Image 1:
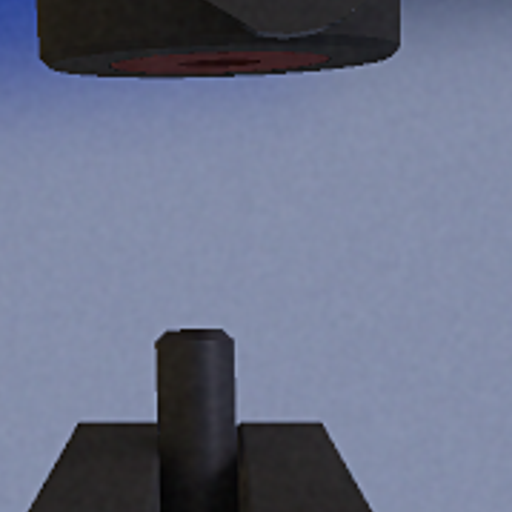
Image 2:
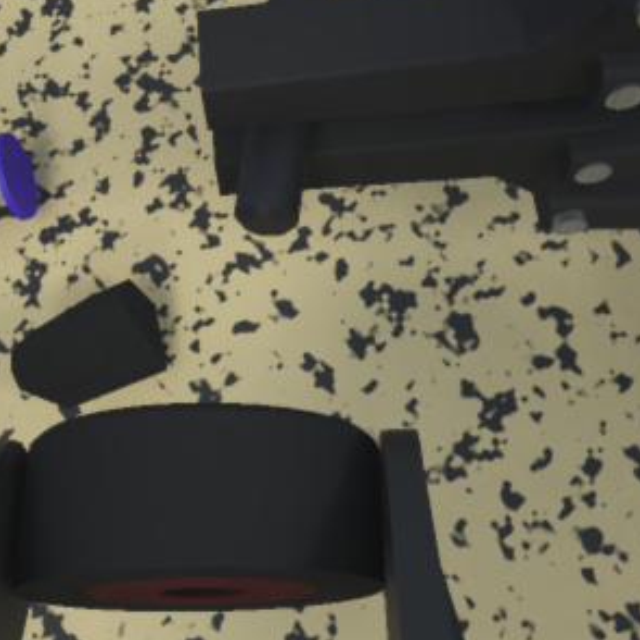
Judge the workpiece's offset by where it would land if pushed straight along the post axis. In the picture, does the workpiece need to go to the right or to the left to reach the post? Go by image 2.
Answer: It needs to go to the right.

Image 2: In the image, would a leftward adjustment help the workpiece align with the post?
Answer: No

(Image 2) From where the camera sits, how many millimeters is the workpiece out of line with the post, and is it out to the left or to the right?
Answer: 3 mm, to the left

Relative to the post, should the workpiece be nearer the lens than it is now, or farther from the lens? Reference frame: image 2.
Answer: Farther

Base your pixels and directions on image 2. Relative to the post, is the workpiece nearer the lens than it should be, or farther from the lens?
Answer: Nearer

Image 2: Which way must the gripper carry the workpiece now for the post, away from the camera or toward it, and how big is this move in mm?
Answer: Away from the camera, 3 mm.

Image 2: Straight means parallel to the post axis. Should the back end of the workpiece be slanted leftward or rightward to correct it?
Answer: It should be slanted leftward.
